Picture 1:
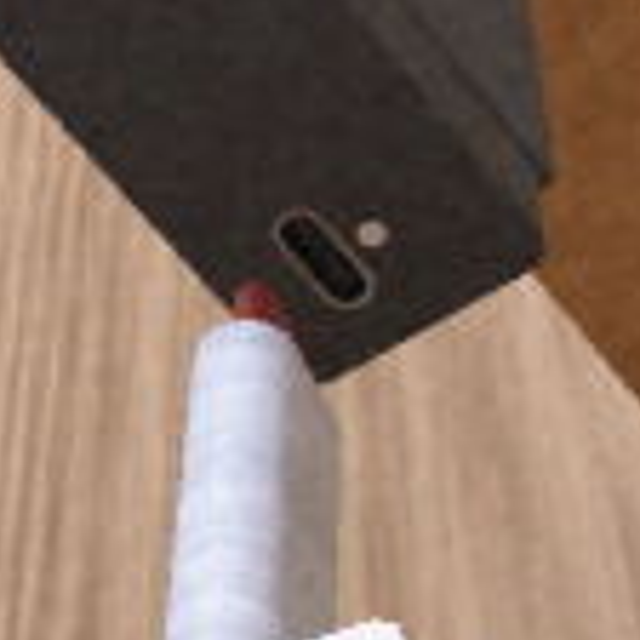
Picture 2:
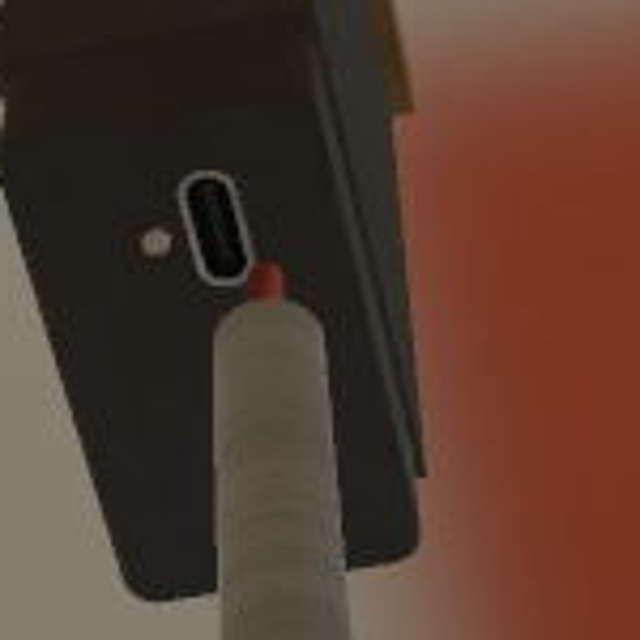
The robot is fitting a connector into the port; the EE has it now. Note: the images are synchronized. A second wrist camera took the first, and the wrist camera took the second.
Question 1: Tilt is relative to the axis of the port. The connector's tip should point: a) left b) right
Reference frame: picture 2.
b
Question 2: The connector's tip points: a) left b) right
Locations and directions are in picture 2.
a
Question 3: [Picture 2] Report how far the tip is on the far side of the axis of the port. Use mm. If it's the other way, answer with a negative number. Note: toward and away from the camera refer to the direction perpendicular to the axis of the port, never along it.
1
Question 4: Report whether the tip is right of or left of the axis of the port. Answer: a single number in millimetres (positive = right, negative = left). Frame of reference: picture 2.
3
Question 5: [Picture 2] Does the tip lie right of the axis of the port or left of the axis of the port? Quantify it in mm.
right, 3 mm
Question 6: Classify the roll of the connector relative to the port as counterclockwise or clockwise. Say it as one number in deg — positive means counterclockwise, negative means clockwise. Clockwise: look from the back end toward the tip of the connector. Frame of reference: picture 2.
-12.4
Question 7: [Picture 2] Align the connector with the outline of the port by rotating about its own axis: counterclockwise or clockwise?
counterclockwise
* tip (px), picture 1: (272, 323)
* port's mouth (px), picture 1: (323, 258)
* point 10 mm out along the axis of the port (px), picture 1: (323, 350)
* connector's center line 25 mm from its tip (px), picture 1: (255, 601)
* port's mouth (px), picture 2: (216, 228)
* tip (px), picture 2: (264, 311)
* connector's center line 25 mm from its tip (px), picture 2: (280, 586)
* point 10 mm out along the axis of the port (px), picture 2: (215, 321)
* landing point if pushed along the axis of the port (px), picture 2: (263, 245)
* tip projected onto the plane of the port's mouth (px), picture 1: (274, 258)
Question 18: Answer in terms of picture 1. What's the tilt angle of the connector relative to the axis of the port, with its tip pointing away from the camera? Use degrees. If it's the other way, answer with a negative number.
-1.1
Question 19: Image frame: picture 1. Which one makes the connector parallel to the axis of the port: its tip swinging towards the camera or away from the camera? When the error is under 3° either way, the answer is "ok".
ok
